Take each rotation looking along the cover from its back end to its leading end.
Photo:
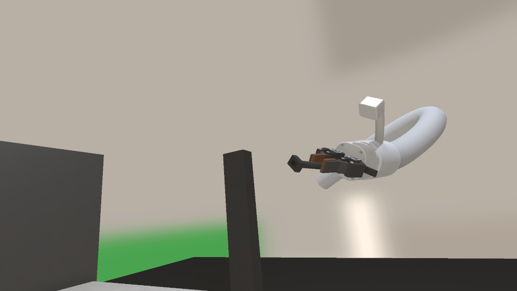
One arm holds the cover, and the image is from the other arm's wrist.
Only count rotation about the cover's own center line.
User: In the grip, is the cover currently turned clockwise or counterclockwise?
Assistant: Counterclockwise
